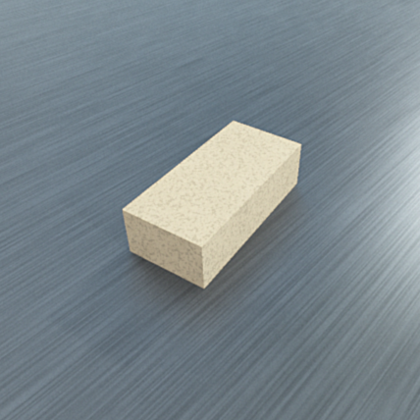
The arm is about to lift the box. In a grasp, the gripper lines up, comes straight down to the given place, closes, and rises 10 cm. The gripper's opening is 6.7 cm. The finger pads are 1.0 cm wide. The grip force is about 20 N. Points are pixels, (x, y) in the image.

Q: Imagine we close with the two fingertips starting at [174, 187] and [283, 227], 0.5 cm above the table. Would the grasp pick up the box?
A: Yes.
